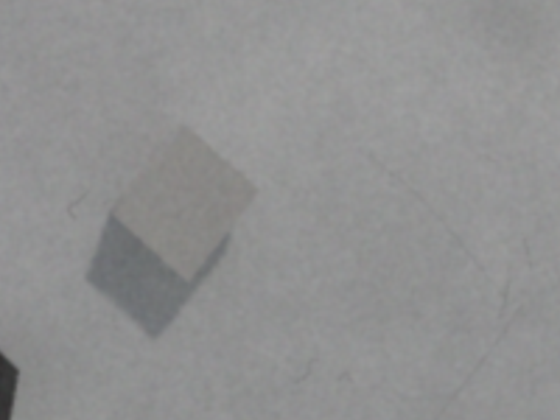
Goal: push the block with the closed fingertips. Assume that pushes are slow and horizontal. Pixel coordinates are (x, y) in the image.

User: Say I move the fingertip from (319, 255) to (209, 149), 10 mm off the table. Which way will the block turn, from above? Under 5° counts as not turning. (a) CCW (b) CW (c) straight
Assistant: a
